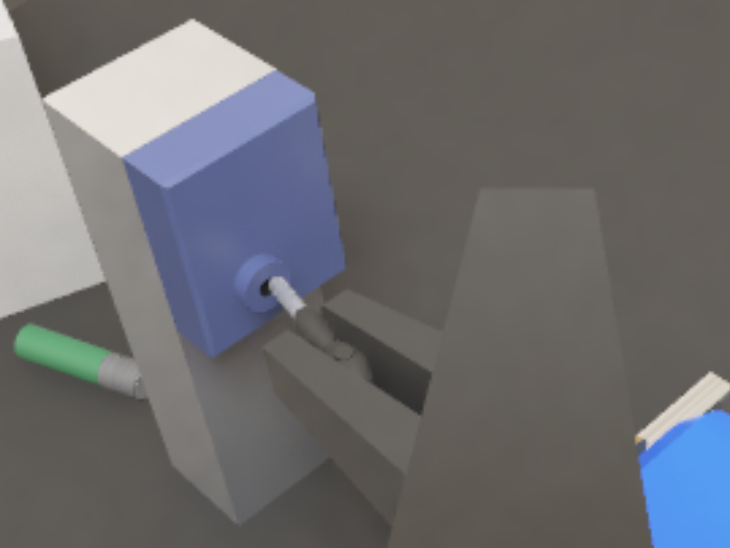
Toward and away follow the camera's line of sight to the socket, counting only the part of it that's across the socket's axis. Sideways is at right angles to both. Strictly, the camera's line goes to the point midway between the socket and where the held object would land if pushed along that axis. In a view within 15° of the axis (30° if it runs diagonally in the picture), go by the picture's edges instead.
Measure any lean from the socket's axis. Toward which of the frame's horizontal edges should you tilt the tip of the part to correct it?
Toward the bottom edge
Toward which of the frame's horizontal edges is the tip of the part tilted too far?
Toward the top edge
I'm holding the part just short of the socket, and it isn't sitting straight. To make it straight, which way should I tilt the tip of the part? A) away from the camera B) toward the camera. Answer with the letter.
B
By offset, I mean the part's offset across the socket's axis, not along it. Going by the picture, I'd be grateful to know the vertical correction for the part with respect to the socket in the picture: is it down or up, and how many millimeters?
Down, 2 mm
